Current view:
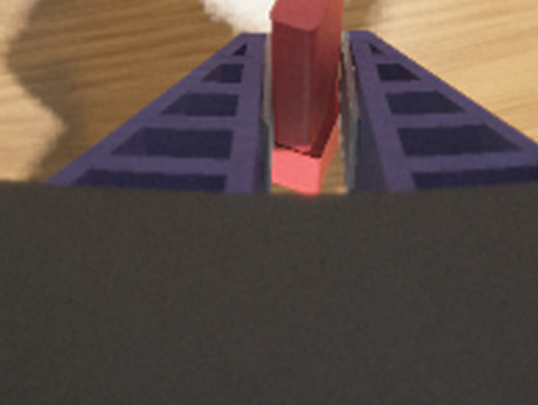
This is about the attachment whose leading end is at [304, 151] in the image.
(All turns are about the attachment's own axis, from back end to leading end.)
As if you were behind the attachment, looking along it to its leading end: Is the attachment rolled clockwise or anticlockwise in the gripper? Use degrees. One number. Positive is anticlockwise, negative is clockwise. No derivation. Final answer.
-21
